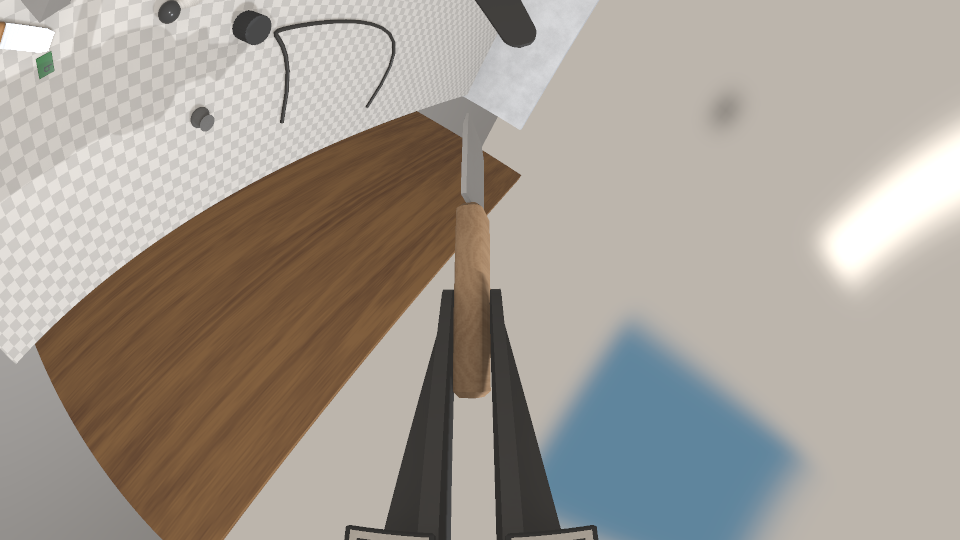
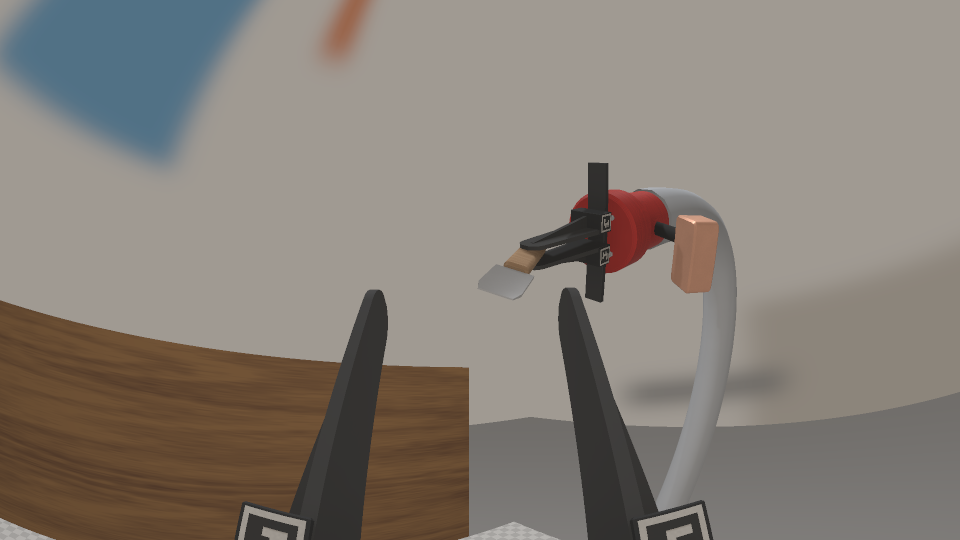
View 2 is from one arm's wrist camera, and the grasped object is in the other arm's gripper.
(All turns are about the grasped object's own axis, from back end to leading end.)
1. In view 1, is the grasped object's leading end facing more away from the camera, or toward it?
away

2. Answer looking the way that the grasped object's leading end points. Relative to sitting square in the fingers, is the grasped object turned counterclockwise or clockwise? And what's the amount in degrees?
counterclockwise, 14°

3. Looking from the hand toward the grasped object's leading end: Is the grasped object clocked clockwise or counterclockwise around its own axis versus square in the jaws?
counterclockwise

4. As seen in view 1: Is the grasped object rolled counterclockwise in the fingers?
yes

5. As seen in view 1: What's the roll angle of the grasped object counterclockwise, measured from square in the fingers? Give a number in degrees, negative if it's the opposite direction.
+14
